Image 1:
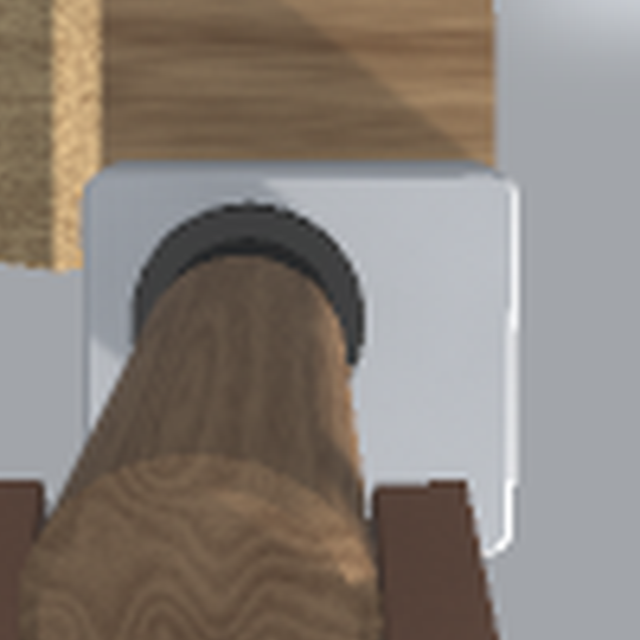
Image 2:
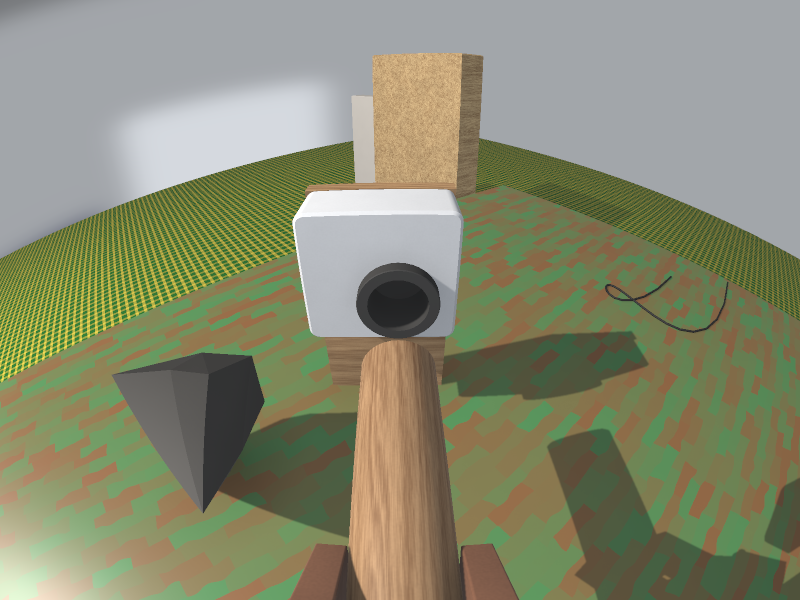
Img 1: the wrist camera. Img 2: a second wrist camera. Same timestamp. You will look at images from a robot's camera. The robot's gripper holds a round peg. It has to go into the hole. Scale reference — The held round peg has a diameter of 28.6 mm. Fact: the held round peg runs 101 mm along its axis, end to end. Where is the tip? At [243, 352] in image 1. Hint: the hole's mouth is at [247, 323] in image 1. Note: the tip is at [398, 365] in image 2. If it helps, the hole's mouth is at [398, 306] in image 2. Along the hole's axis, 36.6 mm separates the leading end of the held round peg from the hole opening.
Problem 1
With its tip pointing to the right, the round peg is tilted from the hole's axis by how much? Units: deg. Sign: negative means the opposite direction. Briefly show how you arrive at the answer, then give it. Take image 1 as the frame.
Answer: Tip at [243, 352]
50 mm back along its center line: [227, 451]
If it were straight, that would be at [234, 435]
The difference has a component of 7.3 px to the left
At about 9.2 px/mm, that's 7.3 / 9.2 = 0.8 mm
Its rear end leans asin(0.8 / 50) = 1° that way, so its tip points to the right
Final answer: 1
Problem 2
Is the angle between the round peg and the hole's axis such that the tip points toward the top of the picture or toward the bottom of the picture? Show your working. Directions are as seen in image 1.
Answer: Tip at [243, 352]
50 mm back along its center line: [227, 451]
If it were straight, that would be at [234, 435]
The difference has a component of 16.6 px toward the bottom of the picture
At about 8.76 px/mm, that's 16.6 / 8.76 = 1.9 mm
Its rear end leans asin(1.9 / 50) = 2° that way, so its tip points toward the top of the picture
Final answer: up
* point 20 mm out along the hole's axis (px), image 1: [245, 344]
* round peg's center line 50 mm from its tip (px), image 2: [400, 475]
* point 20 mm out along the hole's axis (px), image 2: [398, 334]
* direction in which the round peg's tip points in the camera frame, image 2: [-0.03, -0.54, 0.84]
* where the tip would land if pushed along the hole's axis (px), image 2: [398, 310]
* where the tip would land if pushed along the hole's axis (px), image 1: [247, 311]
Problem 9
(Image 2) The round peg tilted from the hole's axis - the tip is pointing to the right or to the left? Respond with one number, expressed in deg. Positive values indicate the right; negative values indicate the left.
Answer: -1
